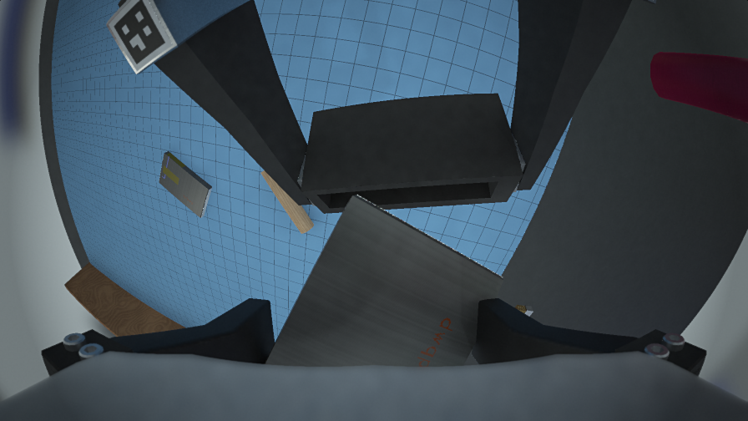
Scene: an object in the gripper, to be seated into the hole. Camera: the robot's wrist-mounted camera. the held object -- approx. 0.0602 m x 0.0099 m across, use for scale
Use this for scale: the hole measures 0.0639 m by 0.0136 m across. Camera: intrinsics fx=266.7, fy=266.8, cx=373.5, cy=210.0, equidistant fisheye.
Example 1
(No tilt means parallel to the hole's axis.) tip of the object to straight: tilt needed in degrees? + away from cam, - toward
+3°
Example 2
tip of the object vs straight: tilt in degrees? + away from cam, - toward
-3°
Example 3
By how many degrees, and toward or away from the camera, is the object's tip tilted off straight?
3 degrees, toward the camera.
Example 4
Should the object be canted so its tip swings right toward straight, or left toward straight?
Left
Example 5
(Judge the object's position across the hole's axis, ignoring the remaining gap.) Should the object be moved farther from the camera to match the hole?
Yes
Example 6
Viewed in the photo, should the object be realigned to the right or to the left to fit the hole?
Left
